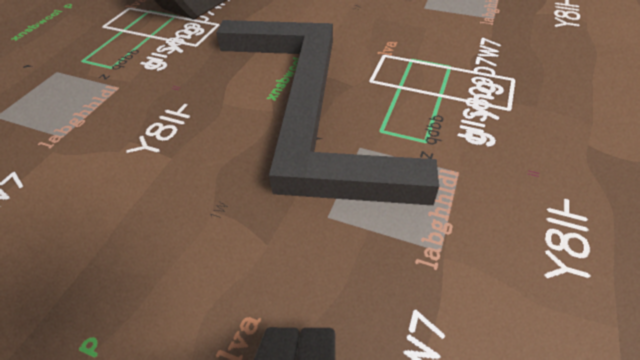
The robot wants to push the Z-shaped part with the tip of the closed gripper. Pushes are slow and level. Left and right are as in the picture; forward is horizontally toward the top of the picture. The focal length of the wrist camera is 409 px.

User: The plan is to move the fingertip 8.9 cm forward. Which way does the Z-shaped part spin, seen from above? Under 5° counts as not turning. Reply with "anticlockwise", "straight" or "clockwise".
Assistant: straight

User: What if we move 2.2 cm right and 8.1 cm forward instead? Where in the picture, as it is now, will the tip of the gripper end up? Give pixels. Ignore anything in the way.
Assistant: (357, 158)

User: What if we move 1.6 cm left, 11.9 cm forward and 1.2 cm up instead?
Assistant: (272, 82)

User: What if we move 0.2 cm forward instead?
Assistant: (300, 349)
